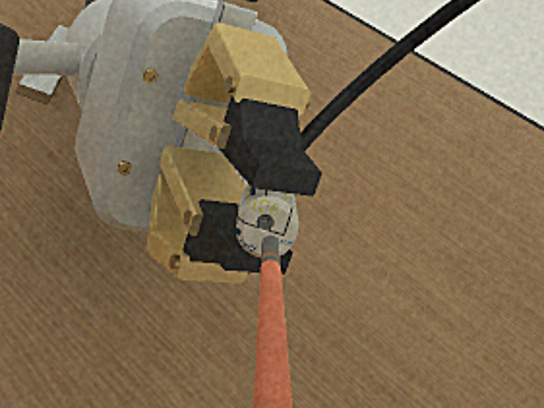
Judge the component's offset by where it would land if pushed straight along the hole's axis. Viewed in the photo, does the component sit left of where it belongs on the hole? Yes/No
No

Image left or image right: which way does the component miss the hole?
Image right

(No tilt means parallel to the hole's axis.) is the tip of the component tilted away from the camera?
no

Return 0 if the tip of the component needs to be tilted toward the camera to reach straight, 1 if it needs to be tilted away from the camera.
1

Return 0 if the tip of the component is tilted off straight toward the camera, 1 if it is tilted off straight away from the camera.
0
